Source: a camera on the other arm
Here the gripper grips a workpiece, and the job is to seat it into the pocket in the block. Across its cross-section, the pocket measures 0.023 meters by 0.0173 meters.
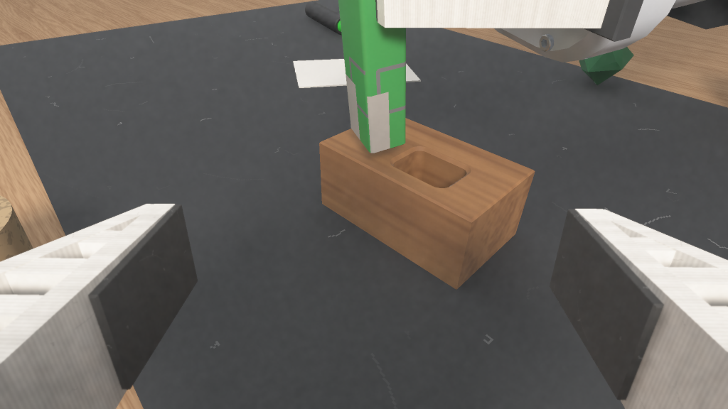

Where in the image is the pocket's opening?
(429, 165)

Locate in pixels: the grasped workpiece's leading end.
(377, 135)

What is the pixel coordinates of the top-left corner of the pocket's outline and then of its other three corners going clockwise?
(389, 162), (419, 146), (471, 169), (442, 188)

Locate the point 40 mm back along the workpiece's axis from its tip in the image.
(371, 19)

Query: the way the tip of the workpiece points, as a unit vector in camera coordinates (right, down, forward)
[0.07, 0.73, 0.68]

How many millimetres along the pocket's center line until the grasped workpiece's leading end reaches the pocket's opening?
8.2 mm

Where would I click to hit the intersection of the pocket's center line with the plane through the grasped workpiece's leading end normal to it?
(432, 145)

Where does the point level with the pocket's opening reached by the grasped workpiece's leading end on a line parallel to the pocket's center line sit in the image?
(376, 156)

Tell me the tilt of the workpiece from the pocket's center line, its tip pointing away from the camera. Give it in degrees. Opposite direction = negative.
7

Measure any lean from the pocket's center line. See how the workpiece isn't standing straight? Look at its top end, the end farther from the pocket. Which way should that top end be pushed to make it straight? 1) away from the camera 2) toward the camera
1

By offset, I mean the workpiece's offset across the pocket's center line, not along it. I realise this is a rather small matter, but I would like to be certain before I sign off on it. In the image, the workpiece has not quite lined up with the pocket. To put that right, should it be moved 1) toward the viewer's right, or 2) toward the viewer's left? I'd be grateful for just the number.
1

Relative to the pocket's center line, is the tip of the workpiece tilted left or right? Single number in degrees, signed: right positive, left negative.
4

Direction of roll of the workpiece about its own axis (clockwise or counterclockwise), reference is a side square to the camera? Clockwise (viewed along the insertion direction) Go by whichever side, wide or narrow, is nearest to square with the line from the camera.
counterclockwise

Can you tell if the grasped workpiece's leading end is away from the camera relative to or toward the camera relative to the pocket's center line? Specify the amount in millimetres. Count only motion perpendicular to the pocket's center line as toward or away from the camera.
away, 3.8 mm

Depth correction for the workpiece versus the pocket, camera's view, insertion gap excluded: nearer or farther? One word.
nearer

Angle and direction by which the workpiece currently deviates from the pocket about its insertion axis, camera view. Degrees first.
24° clockwise

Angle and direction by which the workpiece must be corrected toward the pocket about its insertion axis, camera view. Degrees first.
24° counterclockwise

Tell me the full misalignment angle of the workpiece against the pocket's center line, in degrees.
8 degrees
